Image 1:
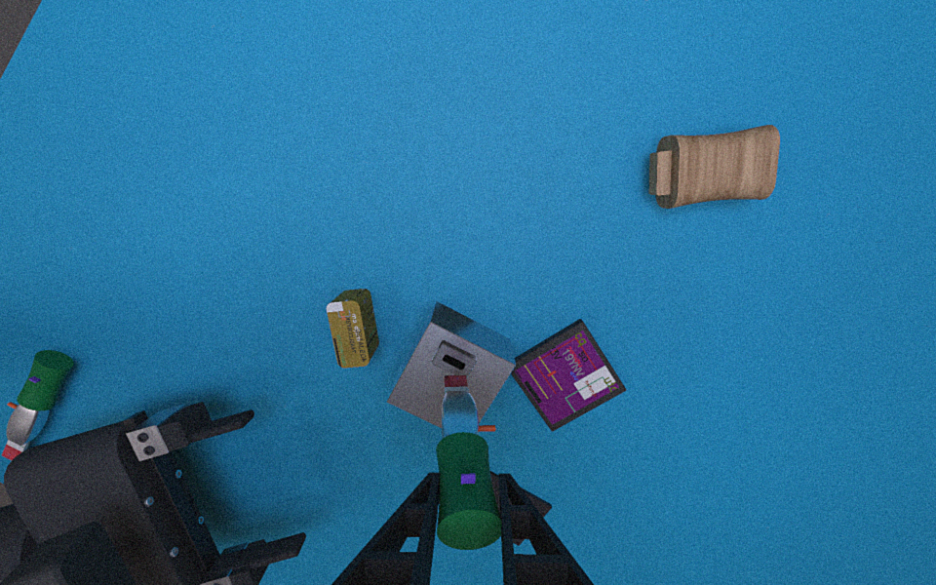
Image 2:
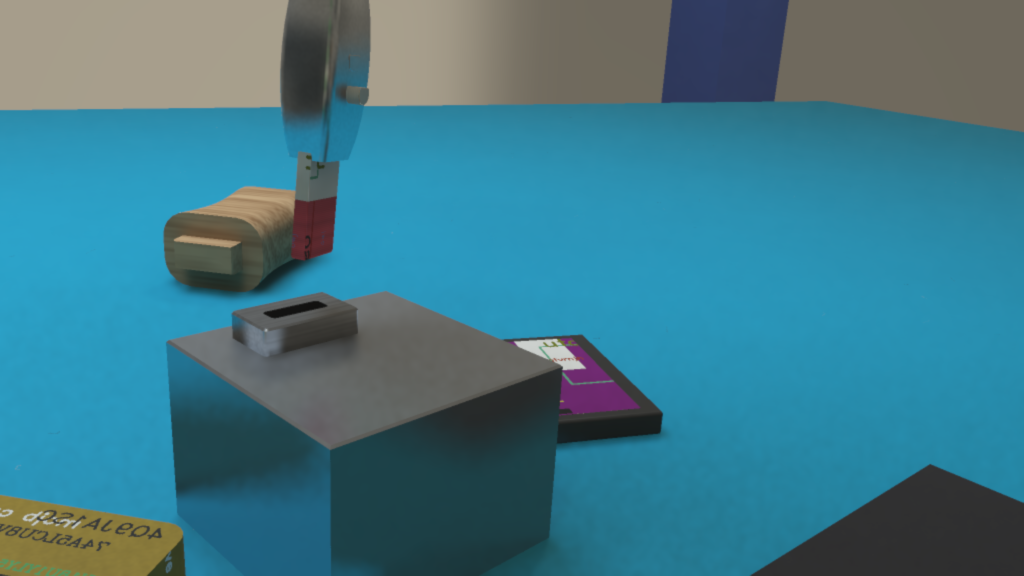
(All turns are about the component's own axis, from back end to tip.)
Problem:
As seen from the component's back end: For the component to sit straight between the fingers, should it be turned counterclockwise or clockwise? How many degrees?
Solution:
counterclockwise, 2.7 deg
